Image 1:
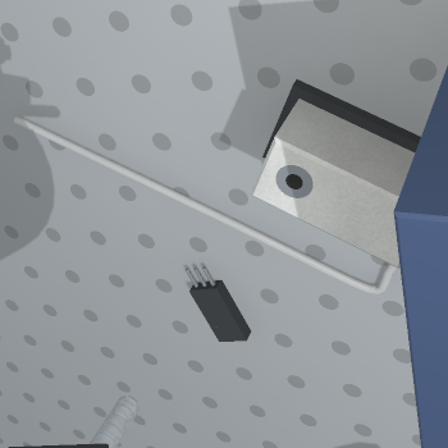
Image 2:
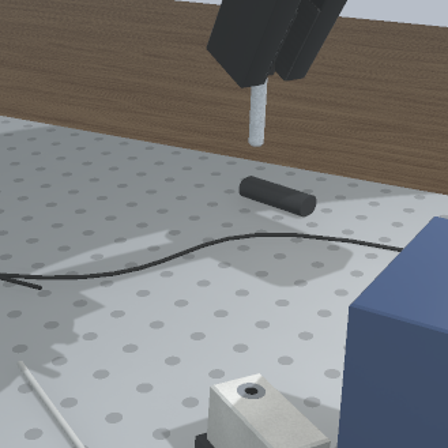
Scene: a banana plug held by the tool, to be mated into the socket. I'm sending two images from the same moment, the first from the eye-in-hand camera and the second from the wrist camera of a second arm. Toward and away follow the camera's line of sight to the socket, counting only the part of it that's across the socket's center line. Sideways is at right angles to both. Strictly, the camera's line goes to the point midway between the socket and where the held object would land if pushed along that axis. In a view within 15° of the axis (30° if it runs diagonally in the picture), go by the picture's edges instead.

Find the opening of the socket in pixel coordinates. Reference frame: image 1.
(294, 181)

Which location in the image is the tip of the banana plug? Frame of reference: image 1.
(130, 402)

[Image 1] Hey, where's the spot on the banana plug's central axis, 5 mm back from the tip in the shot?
(116, 423)

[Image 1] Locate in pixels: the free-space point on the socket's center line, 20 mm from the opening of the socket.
(269, 227)

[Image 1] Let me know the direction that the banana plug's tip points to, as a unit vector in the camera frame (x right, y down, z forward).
[0.42, -0.48, 0.77]

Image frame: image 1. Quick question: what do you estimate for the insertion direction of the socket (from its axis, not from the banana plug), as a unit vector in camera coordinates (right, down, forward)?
[0.39, -0.47, 0.79]

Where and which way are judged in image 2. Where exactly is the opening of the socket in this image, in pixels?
(251, 390)

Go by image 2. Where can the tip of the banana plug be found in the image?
(255, 145)

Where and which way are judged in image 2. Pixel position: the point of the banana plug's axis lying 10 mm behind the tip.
(258, 105)

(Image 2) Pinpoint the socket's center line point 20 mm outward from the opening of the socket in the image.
(256, 336)

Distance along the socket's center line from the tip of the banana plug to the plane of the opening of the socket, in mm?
76.0 mm

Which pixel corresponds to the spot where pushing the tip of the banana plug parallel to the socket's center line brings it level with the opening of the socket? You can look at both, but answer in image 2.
(235, 382)

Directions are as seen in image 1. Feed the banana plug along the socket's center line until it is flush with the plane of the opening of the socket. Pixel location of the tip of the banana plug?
(267, 176)

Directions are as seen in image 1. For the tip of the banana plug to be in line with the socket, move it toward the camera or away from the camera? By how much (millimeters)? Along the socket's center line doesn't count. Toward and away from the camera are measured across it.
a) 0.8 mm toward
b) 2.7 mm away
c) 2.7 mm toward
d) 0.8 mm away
c

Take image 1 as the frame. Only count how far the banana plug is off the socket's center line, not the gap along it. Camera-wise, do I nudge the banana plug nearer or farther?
nearer

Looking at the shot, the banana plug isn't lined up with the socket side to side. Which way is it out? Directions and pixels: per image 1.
Left

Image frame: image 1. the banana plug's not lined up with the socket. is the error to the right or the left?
to the left

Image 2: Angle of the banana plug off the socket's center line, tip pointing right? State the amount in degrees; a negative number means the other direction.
1.9
